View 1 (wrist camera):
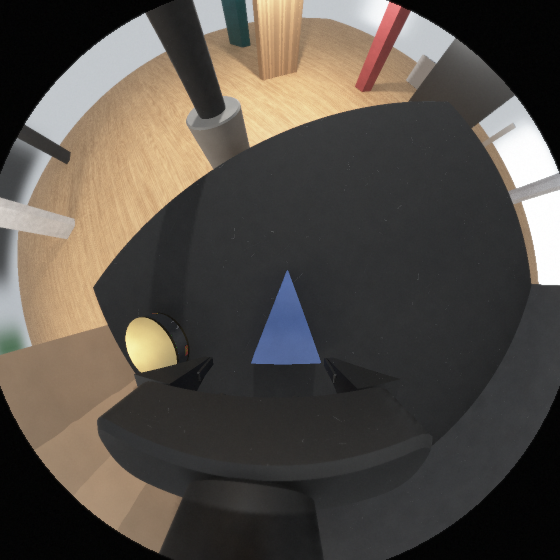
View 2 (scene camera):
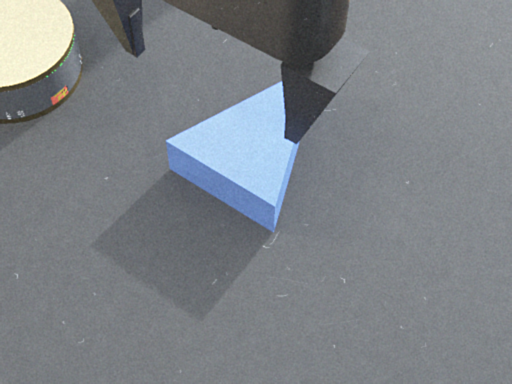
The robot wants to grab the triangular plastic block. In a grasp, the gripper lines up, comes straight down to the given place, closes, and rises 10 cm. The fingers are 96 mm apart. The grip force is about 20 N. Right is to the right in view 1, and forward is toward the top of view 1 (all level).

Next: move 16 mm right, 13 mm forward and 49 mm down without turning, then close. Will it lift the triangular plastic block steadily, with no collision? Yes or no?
Yes

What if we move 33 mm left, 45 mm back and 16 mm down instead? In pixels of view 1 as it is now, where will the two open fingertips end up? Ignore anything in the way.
[194, 388] and [284, 394]

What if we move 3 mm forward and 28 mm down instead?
[221, 347] and [317, 347]
